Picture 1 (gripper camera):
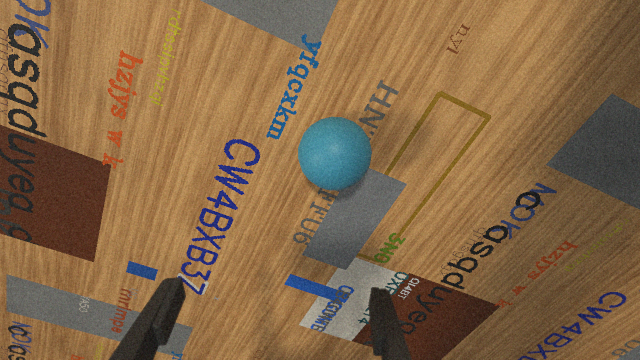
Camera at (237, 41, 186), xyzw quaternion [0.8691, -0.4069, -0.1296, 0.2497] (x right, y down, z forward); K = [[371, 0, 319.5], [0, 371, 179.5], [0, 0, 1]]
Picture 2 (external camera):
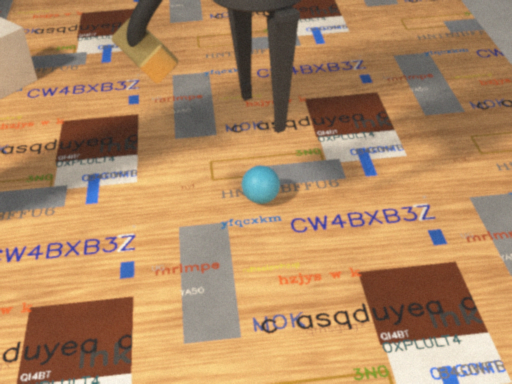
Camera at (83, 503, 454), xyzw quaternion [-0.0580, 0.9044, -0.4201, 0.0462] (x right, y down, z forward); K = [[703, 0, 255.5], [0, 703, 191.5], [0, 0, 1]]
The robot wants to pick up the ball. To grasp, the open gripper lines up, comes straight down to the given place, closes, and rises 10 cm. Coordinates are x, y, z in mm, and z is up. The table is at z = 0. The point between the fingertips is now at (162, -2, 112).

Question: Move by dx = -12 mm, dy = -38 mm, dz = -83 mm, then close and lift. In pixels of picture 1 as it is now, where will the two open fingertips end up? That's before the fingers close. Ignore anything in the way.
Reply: (289, 208) and (391, 213)

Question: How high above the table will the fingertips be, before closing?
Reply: 30 mm

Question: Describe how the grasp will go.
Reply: The fingers miss it, and close on air.

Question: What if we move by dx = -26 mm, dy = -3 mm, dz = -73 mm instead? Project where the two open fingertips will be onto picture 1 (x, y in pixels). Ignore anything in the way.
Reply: (213, 199) and (324, 205)

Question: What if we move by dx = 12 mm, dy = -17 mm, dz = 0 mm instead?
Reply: (256, 292) and (439, 301)
